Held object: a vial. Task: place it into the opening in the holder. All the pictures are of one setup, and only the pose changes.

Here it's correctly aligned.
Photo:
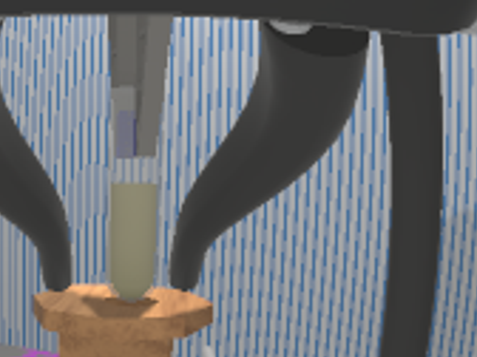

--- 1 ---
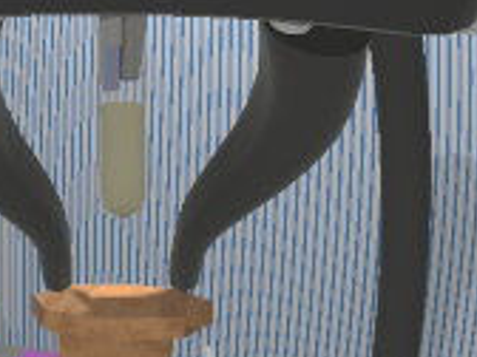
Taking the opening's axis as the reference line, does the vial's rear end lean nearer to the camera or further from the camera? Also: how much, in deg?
Further, 9°
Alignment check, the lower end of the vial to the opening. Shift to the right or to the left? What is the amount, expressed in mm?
Right, 3.3 mm
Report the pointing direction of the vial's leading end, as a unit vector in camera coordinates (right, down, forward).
[0.01, 1.00, 0.02]
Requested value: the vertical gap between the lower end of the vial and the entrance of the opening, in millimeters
26.9 mm

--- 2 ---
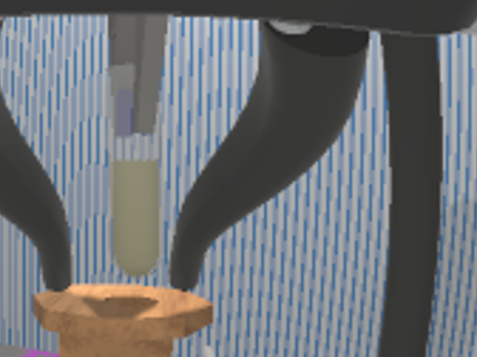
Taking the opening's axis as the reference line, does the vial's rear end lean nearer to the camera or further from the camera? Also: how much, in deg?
0°
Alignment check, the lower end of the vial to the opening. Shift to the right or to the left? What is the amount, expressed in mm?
Left, 1.9 mm
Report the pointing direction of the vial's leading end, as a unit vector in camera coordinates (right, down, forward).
[0.02, 0.99, 0.17]
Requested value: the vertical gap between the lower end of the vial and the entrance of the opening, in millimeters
7.6 mm
